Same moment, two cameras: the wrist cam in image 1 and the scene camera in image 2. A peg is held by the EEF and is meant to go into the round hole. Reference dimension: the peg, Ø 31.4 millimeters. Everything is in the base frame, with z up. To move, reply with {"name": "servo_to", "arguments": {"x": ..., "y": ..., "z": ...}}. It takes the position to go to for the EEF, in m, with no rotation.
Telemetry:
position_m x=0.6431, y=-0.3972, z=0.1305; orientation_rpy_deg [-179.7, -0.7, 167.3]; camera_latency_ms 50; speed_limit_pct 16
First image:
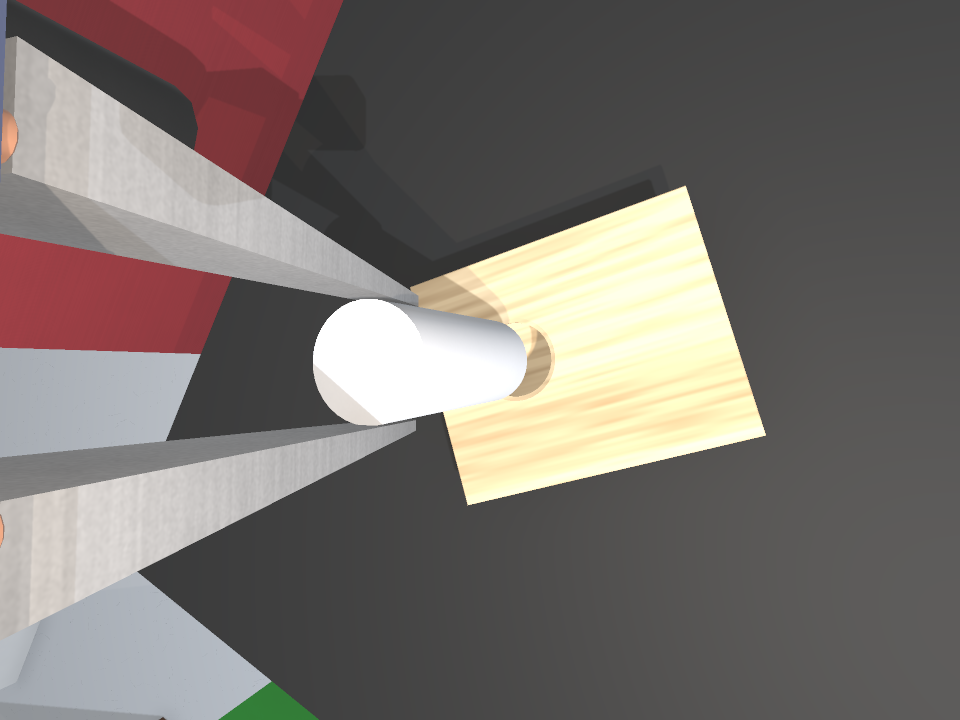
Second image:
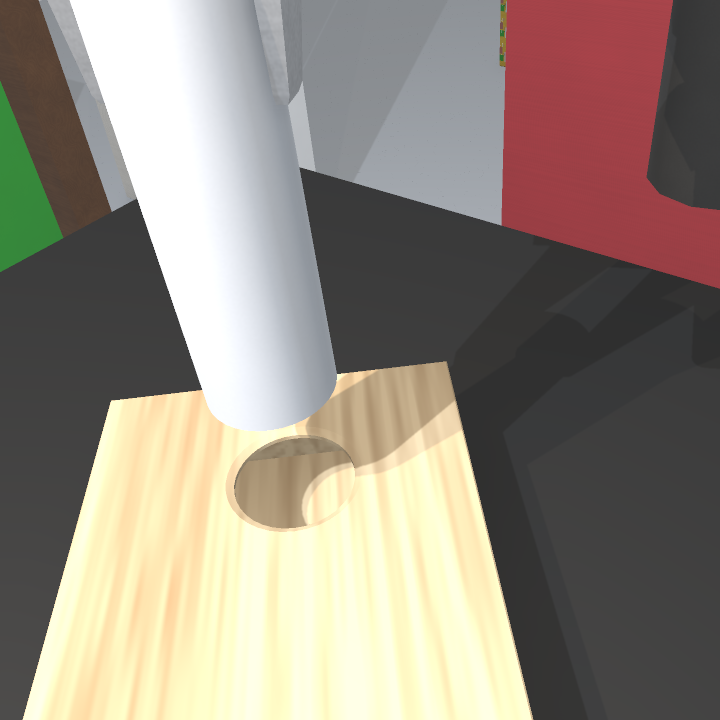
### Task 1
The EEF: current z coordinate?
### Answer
0.1305 m
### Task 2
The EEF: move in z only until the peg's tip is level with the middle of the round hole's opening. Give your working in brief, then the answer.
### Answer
Now at x=0.6431, y=-0.3972, z=0.1305
Move by x=0.0000, y=0.0000, z=-0.0310
x: 0.6431 + 0.0000 = 0.6431
y: -0.3972 + 0.0000 = -0.3972
z: 0.1305 - 0.0310 = 0.0995
Final answer: {"name": "servo_to", "arguments": {"x": 0.6431, "y": -0.3972, "z": 0.0995}}
